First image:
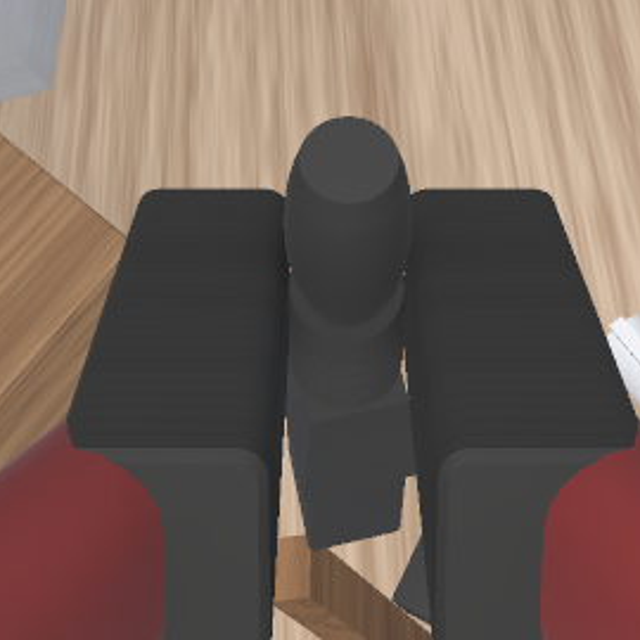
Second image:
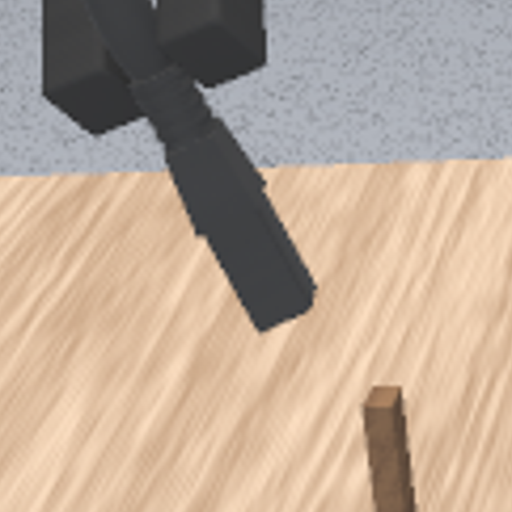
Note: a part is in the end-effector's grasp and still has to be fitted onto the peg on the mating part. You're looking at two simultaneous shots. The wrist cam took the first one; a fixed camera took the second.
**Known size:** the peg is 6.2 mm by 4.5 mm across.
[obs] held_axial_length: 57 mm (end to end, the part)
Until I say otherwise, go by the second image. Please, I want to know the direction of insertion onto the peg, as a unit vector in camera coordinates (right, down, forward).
[0.06, 0.94, 0.32]
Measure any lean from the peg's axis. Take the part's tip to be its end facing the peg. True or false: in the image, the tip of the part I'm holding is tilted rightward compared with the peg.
True
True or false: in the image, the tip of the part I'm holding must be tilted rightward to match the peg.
False
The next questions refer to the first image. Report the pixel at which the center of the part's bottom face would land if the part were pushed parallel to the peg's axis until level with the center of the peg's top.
(396, 536)
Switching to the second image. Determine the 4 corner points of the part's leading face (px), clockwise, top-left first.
(265, 311), (318, 286), (312, 310), (258, 336)
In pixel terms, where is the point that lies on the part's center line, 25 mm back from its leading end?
(207, 164)
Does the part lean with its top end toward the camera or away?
away
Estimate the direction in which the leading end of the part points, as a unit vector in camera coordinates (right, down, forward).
[0.42, 0.87, 0.24]
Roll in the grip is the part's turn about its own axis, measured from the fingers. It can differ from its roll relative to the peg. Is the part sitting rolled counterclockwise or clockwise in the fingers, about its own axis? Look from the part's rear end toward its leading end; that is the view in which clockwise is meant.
counterclockwise
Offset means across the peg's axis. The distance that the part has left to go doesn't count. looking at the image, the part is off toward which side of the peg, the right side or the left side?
the left side
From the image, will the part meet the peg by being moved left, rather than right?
No
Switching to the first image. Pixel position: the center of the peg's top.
(289, 567)
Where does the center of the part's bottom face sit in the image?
(343, 485)
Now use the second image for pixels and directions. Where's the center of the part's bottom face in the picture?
(288, 310)
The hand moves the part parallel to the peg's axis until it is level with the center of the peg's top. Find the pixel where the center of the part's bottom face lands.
(300, 402)
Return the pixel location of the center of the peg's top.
(381, 396)
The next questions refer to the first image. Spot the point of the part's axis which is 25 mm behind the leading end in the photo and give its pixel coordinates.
(345, 375)
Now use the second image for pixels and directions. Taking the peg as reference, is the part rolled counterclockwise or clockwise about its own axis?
counterclockwise
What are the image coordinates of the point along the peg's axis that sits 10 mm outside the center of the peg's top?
(374, 335)
